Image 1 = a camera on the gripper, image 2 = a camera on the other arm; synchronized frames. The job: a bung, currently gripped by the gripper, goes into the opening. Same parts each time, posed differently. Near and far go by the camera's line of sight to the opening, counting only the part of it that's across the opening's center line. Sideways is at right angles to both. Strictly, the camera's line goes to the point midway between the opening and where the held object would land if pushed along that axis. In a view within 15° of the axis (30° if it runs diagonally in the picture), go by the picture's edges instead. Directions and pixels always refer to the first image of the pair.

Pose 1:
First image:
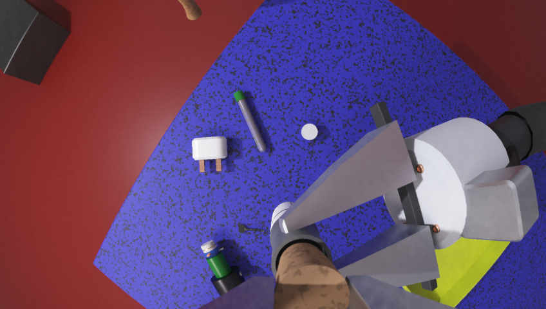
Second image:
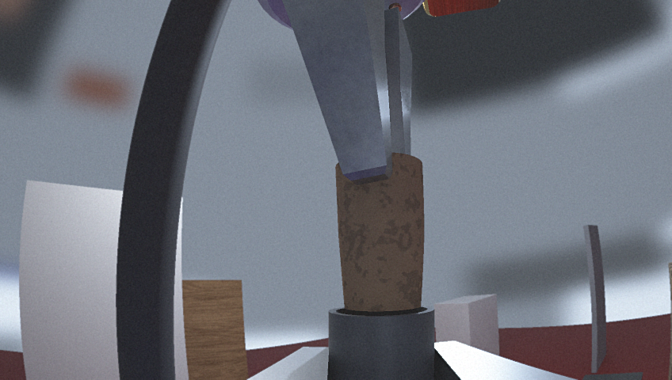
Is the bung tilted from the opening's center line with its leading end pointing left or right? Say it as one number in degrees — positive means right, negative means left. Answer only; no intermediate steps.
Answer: 0

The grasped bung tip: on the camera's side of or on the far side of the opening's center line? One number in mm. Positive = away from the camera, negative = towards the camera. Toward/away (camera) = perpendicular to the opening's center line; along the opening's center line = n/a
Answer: 0

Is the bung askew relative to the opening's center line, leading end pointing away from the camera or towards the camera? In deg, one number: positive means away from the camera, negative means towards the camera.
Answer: 0
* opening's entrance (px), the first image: (302, 264)
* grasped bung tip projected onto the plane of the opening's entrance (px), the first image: (301, 263)
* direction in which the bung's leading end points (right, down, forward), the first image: [0.01, 0.08, 1.00]
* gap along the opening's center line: 1 mm

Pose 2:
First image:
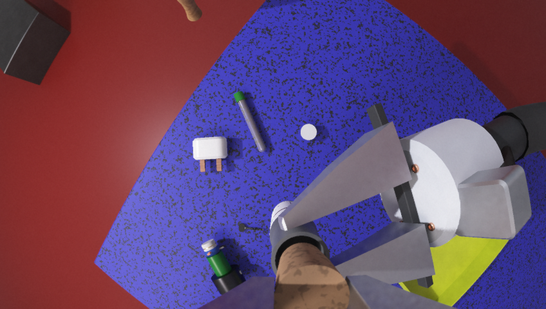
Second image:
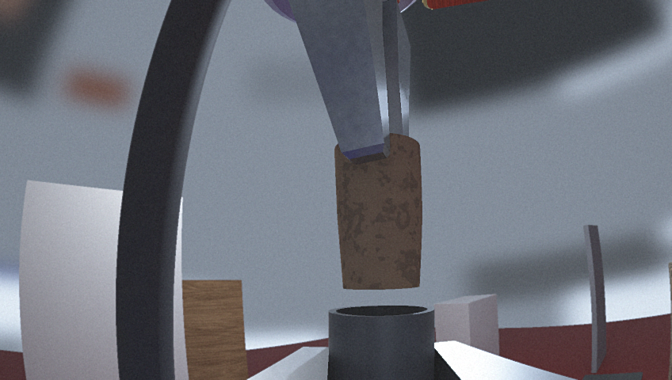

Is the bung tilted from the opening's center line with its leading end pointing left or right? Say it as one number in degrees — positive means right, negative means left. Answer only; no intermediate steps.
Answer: 0

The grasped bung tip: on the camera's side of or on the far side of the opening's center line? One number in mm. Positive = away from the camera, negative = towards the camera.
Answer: 0

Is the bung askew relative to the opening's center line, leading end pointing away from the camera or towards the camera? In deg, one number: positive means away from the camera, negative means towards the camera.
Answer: 0
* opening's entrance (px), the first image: (300, 260)
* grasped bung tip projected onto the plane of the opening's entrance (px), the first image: (300, 260)
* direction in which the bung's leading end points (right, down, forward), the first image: [0.01, 0.08, 1.00]
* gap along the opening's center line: 5 mm

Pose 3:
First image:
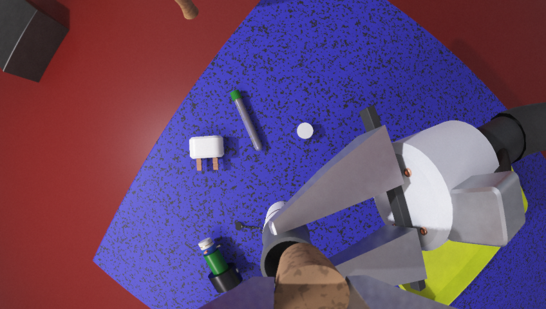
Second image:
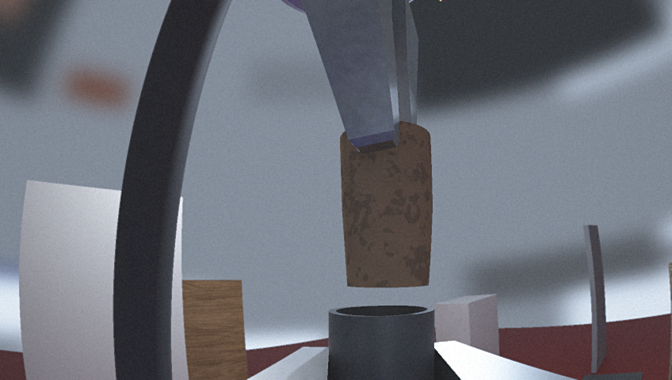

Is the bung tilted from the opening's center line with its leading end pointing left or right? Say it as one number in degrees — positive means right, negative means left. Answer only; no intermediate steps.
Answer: 0

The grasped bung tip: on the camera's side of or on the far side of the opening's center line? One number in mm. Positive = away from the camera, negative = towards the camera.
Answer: -1

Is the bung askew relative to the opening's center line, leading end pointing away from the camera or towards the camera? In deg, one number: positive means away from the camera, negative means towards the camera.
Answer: 1
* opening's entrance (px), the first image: (289, 265)
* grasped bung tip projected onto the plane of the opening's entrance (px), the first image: (300, 259)
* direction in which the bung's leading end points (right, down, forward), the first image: [0.01, 0.08, 1.00]
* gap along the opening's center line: 6 mm

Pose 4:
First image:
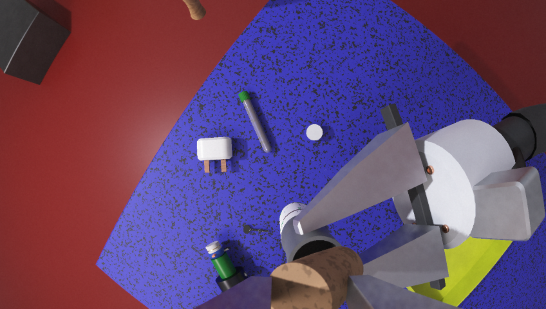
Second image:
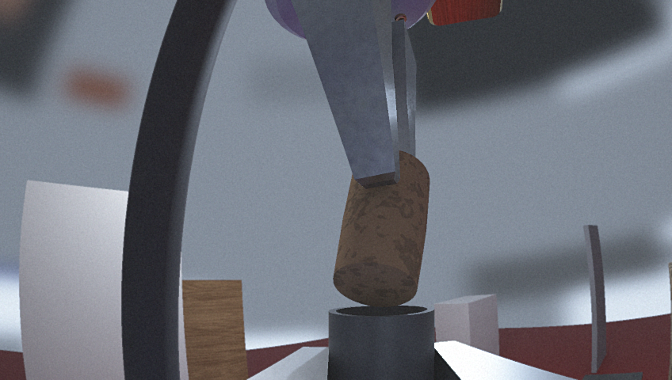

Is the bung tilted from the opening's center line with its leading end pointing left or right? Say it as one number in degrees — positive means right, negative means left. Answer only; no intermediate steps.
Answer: 28

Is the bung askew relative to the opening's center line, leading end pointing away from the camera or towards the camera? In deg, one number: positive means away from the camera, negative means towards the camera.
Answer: 21
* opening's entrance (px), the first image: (318, 265)
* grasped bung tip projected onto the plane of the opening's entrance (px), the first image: (338, 263)
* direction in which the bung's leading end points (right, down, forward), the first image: [0.58, 0.10, 0.81]
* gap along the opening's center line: 6 mm

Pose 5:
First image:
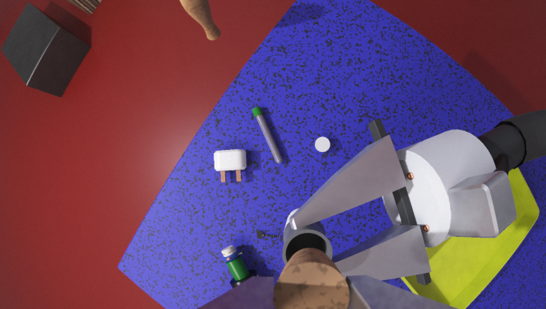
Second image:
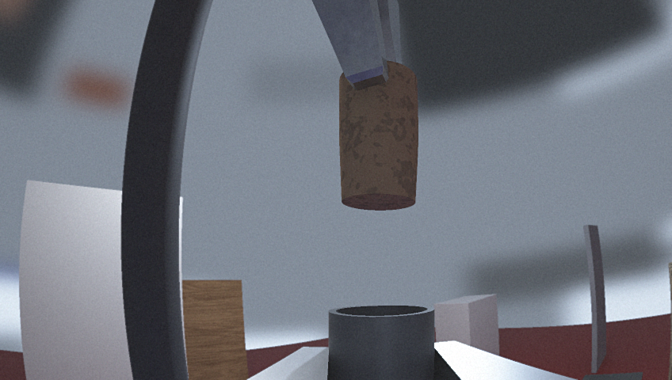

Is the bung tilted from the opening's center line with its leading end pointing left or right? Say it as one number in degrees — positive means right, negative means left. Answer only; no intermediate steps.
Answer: 2

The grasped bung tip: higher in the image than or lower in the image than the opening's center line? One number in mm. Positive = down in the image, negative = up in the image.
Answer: 0

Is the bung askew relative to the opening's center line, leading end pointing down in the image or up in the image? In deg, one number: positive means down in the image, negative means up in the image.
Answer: 2
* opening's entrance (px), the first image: (307, 254)
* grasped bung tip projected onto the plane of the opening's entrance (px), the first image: (307, 254)
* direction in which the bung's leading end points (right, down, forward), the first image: [0.12, 0.16, 0.98]
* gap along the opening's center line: 27 mm

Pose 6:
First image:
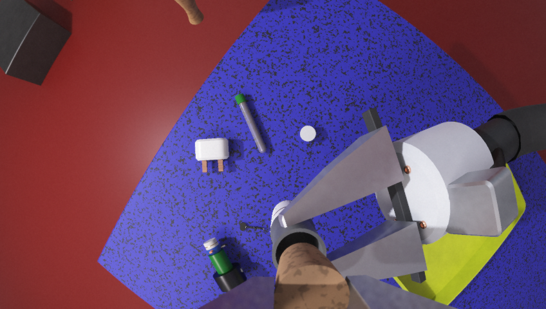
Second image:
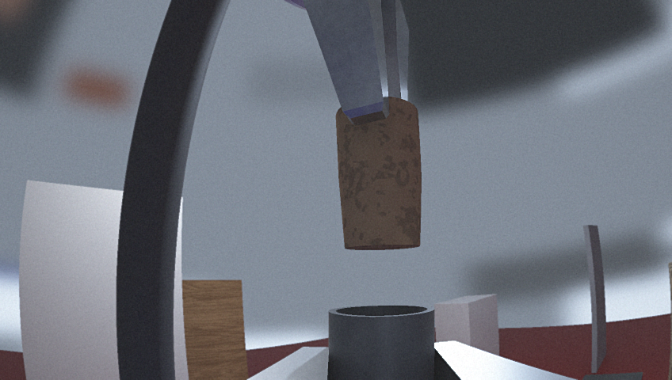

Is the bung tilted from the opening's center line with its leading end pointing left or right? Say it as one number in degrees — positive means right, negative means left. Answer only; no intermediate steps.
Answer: 0

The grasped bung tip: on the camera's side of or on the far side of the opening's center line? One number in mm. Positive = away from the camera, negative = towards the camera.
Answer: 0

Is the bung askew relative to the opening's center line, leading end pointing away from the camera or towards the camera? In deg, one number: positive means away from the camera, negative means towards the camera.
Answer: 0
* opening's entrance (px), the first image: (299, 254)
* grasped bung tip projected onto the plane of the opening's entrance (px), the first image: (298, 254)
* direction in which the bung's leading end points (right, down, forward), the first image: [0.01, 0.08, 1.00]
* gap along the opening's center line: 15 mm
